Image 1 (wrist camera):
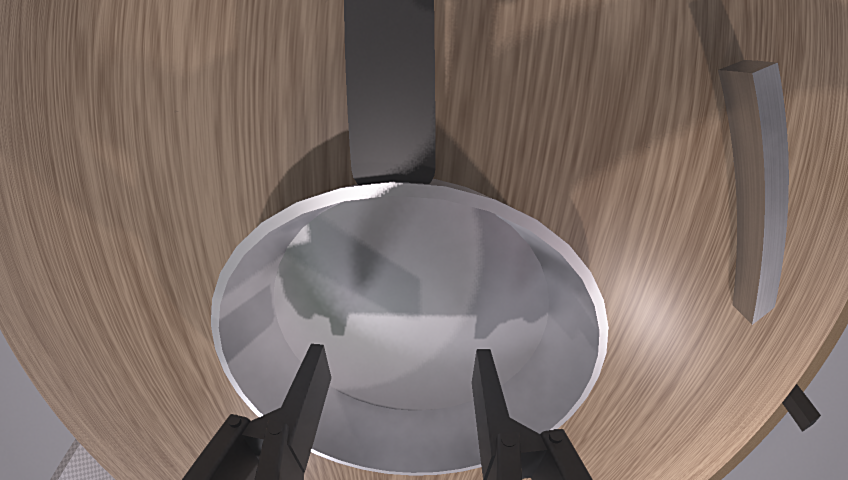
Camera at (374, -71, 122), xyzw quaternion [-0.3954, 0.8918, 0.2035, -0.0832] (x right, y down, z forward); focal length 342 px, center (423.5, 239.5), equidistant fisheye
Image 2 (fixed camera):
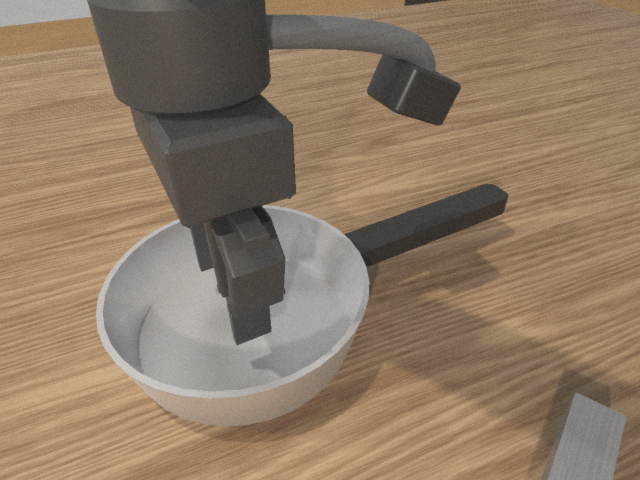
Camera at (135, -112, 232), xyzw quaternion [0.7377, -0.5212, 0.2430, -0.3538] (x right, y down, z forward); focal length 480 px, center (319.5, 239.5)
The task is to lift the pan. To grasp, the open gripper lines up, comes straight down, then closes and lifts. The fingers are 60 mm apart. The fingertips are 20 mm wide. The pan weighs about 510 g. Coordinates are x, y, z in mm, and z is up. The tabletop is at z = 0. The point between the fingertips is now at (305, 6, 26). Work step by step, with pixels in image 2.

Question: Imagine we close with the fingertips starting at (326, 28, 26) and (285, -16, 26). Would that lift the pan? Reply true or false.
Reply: Open fingertips: (217, 266) and (250, 331)
Their height above the table: 26 mm
Way in: clear.
Between the pads: nothing. They close 22 mm short of it.
Answer: false
